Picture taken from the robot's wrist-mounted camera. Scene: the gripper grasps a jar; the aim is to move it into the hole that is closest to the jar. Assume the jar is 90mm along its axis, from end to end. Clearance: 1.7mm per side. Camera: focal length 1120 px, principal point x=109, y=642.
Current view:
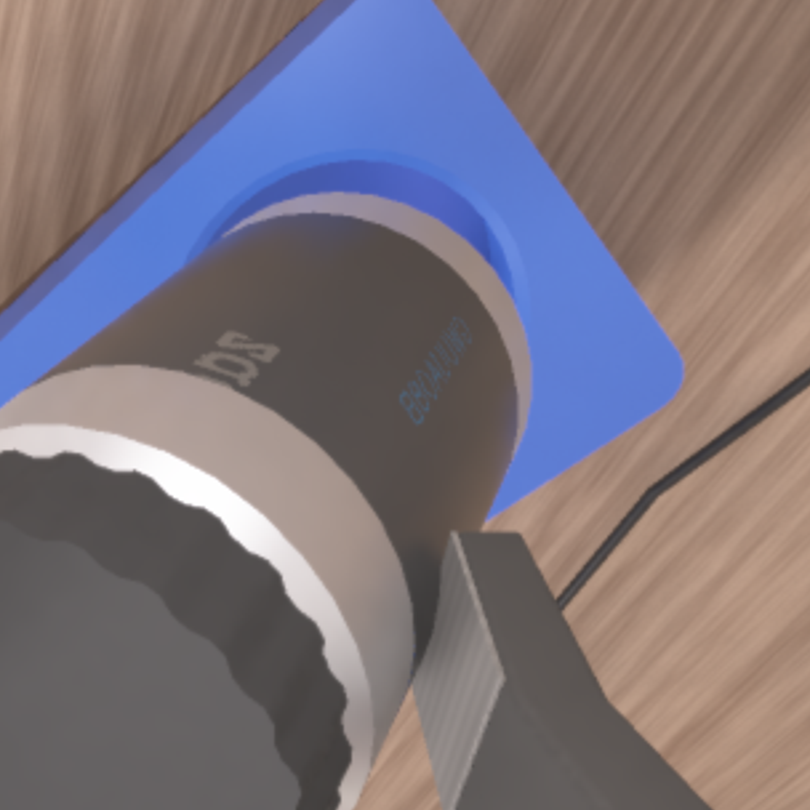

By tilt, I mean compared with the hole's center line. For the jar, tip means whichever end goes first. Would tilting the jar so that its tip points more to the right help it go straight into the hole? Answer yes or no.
no
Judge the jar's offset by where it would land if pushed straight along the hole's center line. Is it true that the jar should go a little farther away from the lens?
Yes
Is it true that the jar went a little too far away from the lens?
No
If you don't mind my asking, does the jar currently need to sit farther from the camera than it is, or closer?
farther
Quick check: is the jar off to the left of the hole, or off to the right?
It's off to the left.
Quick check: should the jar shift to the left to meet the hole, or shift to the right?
It should shift to the right.
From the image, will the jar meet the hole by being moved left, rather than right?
No
